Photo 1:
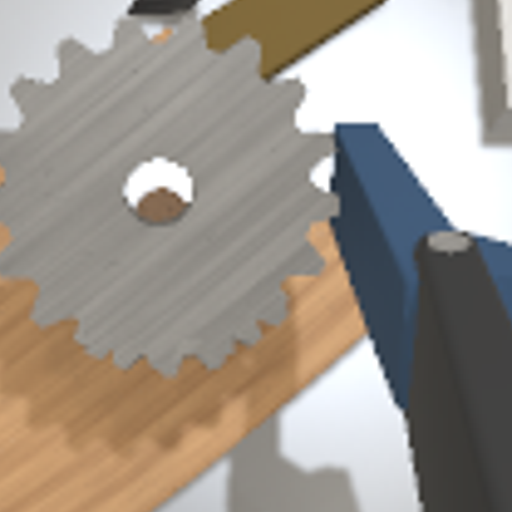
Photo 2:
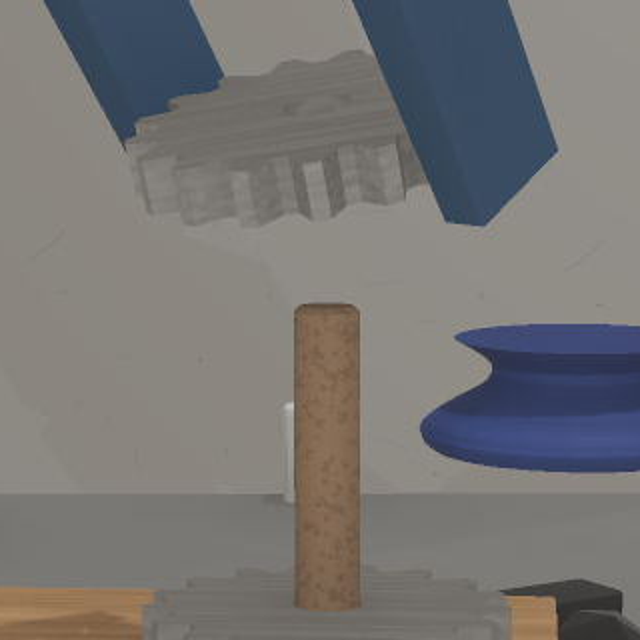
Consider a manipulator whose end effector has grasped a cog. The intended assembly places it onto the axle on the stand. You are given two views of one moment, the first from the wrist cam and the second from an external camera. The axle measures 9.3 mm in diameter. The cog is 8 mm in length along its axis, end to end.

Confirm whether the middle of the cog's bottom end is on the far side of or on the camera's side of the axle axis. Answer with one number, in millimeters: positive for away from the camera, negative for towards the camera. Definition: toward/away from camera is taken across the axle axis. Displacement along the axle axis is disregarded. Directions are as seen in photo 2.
0.0
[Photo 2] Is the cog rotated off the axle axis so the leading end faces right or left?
Right
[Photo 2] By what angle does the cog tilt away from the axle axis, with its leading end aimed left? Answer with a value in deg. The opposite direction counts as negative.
-10
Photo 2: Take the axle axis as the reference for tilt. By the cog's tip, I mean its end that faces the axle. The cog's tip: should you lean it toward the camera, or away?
toward
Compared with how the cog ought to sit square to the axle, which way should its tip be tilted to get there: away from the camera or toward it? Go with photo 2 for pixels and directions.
Toward it
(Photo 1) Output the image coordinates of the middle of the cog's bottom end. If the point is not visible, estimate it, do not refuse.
[158, 189]
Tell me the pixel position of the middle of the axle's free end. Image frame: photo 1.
[162, 212]
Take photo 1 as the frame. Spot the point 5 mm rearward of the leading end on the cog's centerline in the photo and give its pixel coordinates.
[159, 192]
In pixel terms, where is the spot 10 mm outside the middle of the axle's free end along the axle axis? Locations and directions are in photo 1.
[160, 201]
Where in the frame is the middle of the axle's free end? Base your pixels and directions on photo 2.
[326, 305]
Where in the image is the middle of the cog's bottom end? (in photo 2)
[326, 158]
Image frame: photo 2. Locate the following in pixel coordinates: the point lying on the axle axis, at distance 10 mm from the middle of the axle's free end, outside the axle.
[326, 233]
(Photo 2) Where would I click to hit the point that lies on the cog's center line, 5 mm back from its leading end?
[319, 123]
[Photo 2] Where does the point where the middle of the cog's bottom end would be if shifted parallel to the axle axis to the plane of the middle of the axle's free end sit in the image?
[326, 305]
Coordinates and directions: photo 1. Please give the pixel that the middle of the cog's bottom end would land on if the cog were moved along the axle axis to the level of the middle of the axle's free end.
[162, 212]
